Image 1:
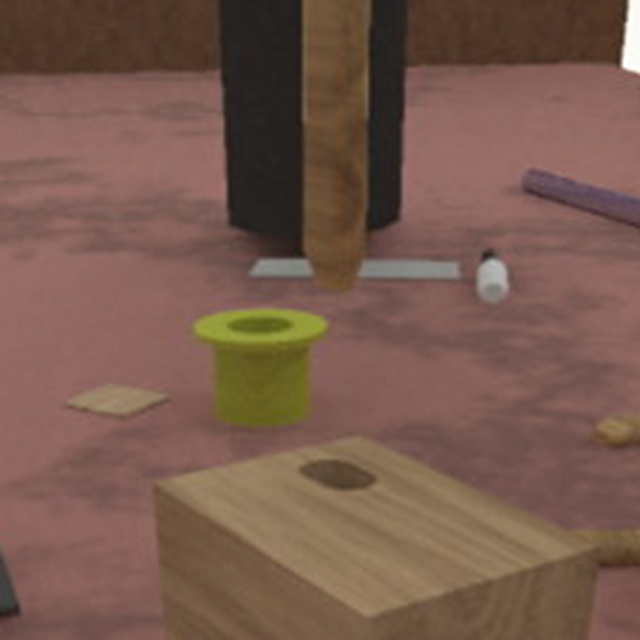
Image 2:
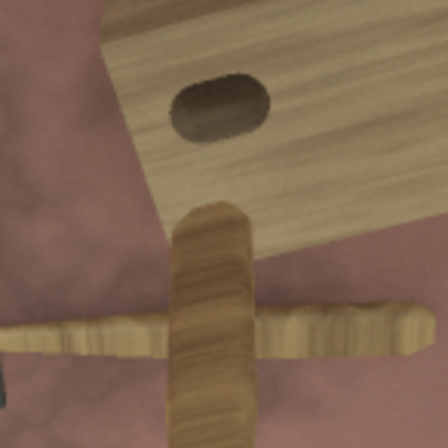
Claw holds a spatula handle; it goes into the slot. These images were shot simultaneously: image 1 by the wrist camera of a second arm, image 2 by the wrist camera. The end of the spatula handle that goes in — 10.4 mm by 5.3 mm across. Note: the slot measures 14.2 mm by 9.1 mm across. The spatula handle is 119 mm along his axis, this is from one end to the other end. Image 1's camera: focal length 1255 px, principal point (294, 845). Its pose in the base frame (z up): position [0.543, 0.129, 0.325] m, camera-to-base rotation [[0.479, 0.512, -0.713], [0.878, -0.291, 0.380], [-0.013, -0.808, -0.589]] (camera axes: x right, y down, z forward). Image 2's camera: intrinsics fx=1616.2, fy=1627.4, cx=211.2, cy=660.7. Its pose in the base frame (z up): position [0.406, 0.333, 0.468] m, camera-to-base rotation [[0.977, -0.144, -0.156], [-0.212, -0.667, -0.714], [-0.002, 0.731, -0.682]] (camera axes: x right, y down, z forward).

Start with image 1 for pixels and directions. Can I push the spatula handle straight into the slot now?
Yes. It's lined up and straight, so guide it straight in.
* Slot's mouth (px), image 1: (337, 474)
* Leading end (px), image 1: (334, 287)
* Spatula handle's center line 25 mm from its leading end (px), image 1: (335, 77)
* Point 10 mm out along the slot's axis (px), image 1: (338, 407)
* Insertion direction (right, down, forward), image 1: [0.01, 0.81, 0.59]
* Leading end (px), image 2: (211, 214)
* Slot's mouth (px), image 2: (219, 109)
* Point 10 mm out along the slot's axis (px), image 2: (220, 146)
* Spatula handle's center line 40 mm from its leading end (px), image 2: (211, 414)
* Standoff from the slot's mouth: 26.2 mm
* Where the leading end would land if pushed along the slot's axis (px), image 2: (212, 111)
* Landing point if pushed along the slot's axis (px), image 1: (333, 472)
